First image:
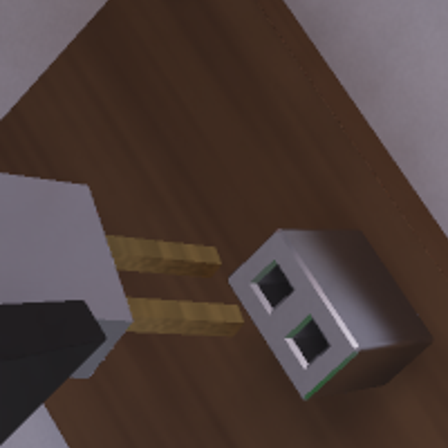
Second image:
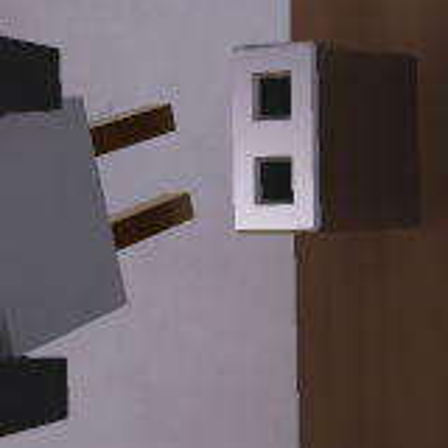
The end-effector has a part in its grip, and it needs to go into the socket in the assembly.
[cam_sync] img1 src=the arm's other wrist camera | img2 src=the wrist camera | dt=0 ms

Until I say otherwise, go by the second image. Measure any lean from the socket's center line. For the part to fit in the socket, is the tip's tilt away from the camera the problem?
Yes

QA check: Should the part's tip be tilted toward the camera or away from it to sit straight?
The tip should be tilted 10° toward the camera.

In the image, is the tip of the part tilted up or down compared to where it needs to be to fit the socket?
up

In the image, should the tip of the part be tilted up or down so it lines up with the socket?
down

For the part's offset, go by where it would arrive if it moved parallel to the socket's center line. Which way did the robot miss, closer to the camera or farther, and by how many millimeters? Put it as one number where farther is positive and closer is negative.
+1.7 mm

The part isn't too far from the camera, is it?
Yes, it is.
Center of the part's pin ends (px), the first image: (224, 291)
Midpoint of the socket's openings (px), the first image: (289, 314)
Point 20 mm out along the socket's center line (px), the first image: (157, 325)
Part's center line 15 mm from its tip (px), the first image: (85, 280)
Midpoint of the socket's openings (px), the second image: (272, 138)
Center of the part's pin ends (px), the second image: (170, 161)
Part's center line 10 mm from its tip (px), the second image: (95, 189)
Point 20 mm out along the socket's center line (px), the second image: (99, 129)
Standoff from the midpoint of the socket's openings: 10.6 mm
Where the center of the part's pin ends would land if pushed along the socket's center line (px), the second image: (256, 164)
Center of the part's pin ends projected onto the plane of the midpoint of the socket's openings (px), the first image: (289, 287)
